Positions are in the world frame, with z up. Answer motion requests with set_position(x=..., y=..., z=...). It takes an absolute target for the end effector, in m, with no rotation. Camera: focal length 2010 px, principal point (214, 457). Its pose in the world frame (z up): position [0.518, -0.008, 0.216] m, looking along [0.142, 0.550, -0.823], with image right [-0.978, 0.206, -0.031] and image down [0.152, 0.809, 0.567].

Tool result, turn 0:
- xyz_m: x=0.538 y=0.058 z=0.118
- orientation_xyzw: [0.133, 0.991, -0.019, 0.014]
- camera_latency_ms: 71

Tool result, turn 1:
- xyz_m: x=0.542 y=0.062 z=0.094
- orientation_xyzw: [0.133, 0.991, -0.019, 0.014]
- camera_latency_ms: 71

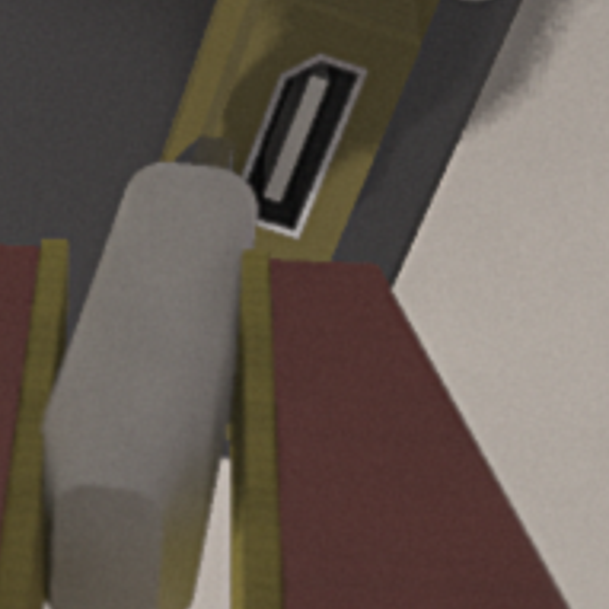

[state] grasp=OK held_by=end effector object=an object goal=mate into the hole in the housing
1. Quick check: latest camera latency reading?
71 ms
